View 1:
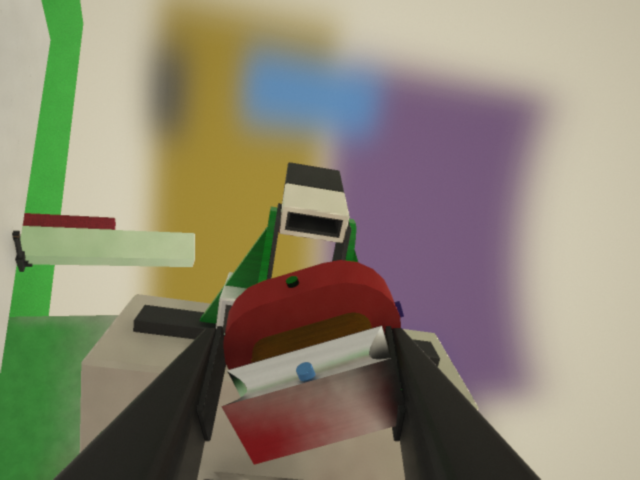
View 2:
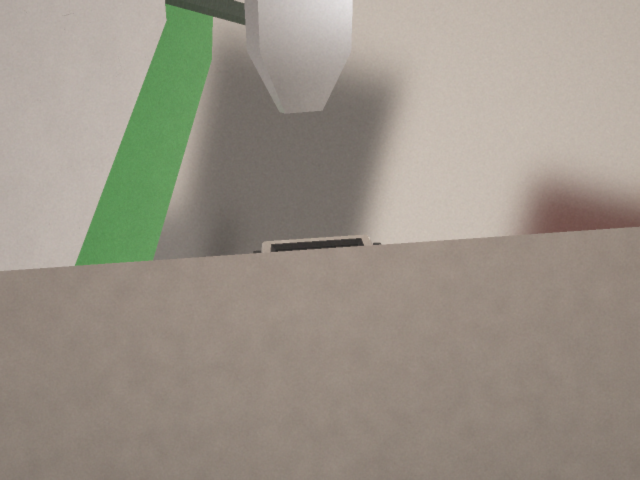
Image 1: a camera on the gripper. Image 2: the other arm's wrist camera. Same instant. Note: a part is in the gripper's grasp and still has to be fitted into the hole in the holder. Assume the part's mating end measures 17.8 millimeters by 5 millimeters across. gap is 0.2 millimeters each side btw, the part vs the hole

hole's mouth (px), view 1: [313, 224]
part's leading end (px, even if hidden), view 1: [306, 274]
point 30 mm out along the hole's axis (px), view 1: [315, 267]
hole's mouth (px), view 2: [317, 248]
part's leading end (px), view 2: [301, 111]
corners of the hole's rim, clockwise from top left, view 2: [275, 245], [357, 240], [361, 250], [275, 256]
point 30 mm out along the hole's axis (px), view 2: [311, 104]
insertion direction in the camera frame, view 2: [0.03, 0.91, 0.42]
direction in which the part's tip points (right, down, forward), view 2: [-0.01, 0.92, 0.40]
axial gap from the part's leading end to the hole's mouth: 29.4 mm
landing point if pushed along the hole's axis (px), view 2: [308, 255]
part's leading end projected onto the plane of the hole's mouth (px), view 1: [306, 232]

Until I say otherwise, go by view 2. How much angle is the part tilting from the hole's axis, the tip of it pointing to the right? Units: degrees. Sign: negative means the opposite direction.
-2

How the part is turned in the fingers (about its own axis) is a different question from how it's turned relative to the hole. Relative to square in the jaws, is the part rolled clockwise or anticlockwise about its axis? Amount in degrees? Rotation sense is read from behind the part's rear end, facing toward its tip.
17° anticlockwise

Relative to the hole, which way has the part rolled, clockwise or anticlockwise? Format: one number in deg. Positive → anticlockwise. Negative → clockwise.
27

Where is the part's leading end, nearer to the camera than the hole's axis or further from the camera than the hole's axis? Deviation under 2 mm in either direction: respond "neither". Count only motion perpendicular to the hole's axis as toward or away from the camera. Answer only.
nearer

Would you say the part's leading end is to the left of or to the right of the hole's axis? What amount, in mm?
2.0 mm left

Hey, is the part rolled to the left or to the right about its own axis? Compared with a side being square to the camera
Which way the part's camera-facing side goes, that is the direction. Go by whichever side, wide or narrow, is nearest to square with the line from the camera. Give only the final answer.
right
